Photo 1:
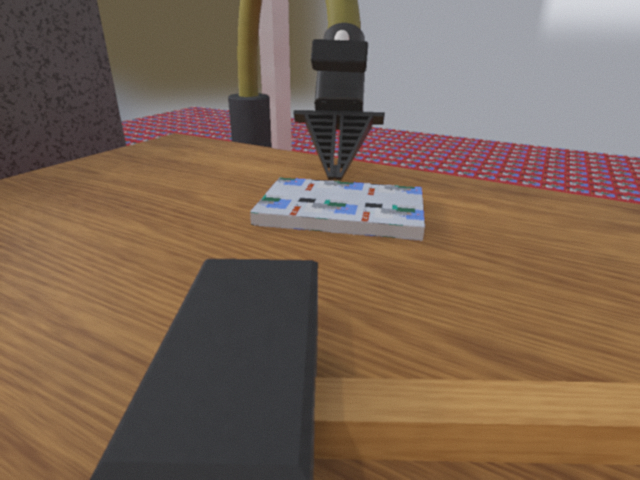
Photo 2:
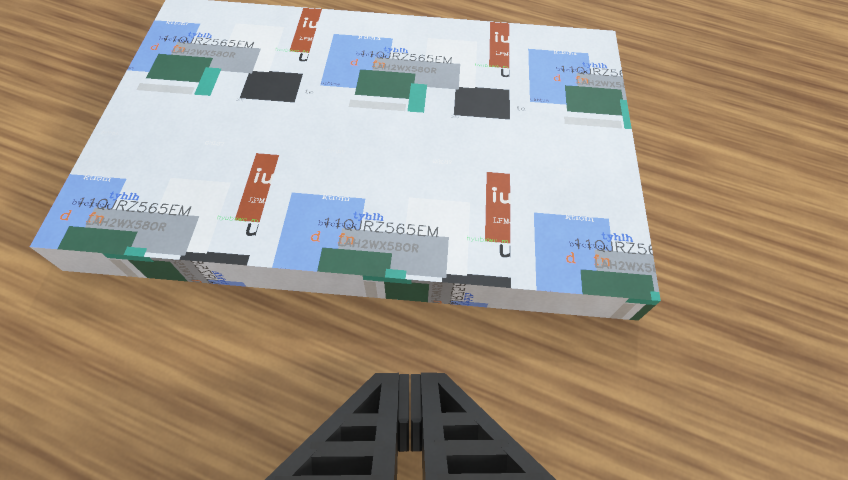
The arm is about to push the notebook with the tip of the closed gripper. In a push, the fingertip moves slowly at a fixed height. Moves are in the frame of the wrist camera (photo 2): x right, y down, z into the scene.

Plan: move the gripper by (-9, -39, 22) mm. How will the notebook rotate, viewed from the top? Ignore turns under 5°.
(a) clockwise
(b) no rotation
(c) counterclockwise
b

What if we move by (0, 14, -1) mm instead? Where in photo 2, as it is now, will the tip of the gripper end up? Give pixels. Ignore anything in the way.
(409, 456)

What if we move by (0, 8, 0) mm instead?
(409, 424)
